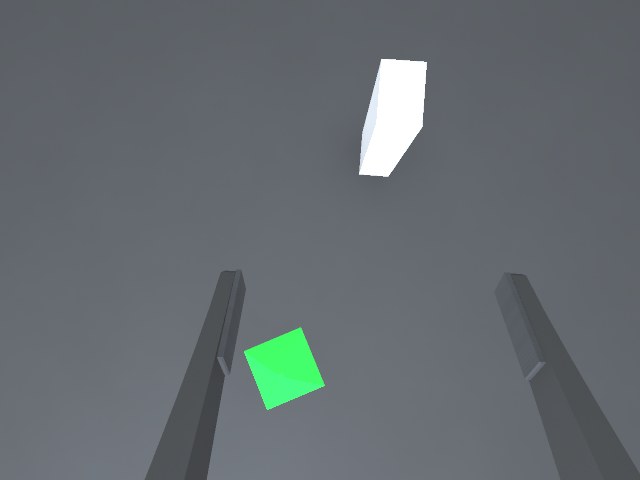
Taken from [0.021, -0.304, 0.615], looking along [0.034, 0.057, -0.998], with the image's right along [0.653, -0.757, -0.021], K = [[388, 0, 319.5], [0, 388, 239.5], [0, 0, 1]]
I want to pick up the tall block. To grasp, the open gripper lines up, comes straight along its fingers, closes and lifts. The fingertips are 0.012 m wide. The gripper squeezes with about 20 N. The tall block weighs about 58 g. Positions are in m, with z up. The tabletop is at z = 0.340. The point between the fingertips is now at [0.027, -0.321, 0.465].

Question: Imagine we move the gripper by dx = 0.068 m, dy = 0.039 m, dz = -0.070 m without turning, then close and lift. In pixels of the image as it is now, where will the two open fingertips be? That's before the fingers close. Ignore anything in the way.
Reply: [296, 141] and [466, 141]

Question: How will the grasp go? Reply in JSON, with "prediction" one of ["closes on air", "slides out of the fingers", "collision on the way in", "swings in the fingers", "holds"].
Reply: {"prediction": "holds"}
